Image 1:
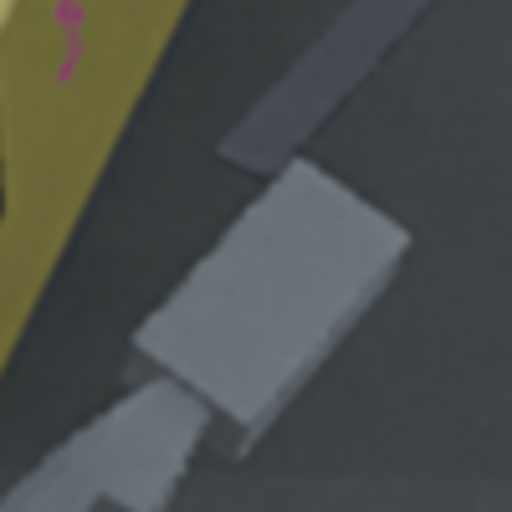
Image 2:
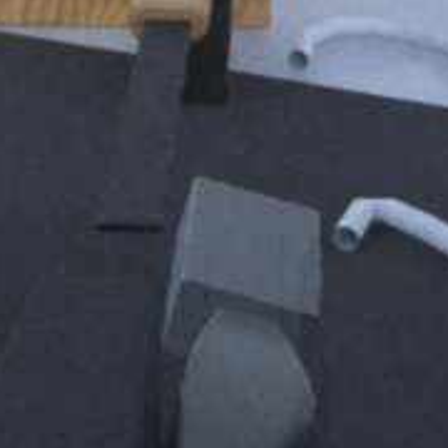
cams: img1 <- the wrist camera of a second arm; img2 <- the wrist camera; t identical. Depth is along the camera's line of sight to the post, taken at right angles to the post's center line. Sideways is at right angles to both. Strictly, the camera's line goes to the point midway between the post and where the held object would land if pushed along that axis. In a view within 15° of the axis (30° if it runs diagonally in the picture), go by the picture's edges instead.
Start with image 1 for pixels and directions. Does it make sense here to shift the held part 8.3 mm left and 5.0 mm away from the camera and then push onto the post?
Not yet. Turn the held part 14.7° counterclockwise, as seen from its back end. Then make that move, and guide it straight on.
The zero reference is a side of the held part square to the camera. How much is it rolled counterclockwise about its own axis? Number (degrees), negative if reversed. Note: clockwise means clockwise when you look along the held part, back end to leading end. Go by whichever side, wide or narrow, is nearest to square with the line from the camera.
10.1
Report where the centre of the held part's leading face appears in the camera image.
[346, 215]
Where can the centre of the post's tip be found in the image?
[241, 168]
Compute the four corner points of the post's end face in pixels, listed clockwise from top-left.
[211, 148], [271, 178], [271, 187], [211, 157]
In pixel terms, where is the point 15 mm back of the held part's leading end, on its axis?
[232, 346]
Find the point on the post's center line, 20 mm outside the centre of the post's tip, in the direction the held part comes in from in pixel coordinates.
[85, 337]
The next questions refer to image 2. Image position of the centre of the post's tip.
[129, 227]
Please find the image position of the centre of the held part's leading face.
[247, 223]
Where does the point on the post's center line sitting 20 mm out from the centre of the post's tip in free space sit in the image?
[109, 328]
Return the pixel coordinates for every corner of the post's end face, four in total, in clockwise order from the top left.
[95, 220], [162, 222], [162, 234], [95, 232]
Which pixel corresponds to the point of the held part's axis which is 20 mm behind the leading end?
[242, 327]
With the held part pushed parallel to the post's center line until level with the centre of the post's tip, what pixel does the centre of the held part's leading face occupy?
[247, 222]
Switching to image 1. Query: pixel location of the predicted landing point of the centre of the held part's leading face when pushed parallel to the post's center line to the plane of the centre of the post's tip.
[348, 213]
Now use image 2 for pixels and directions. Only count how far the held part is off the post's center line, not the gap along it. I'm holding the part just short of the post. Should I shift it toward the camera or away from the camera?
I should shift it away from the camera.
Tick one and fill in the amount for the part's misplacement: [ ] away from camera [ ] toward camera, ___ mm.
Toward camera, 1.5 mm
